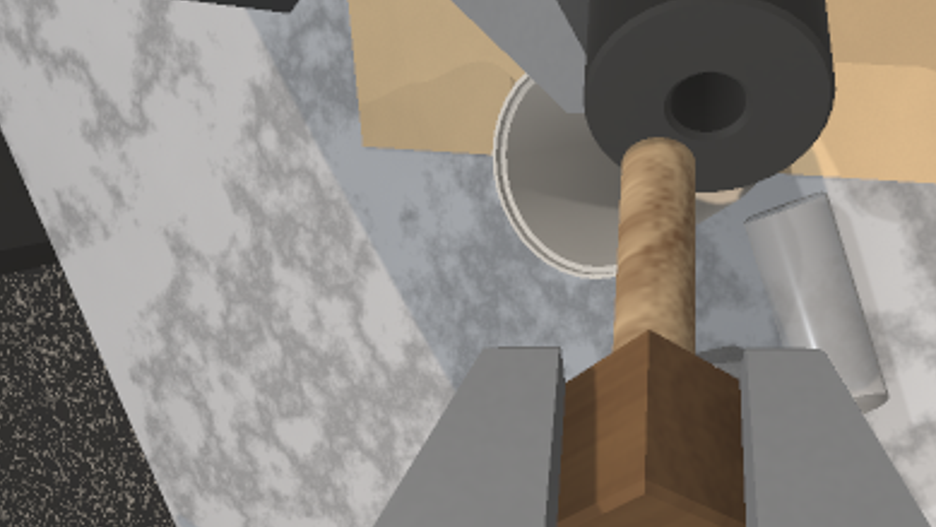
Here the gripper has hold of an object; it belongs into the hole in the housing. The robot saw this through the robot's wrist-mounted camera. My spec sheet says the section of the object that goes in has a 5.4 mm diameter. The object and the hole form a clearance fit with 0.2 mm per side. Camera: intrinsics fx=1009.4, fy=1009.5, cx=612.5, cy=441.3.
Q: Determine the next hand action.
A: Shift the object 3.7 mm right. Then push it straight in.
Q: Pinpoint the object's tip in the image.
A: [658, 165]
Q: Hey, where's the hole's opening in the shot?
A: [708, 107]
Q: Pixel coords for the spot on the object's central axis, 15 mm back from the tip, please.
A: [654, 332]
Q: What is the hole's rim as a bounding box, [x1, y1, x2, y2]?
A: [670, 76, 746, 136]
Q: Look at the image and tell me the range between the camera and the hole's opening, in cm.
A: 8.1 cm
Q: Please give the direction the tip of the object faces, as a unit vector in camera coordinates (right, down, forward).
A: [0.04, -0.87, 0.50]
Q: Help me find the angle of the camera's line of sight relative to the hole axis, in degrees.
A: 42
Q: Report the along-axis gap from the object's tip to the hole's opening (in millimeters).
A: 6.1
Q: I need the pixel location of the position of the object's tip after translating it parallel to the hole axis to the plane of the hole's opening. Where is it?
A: [659, 106]
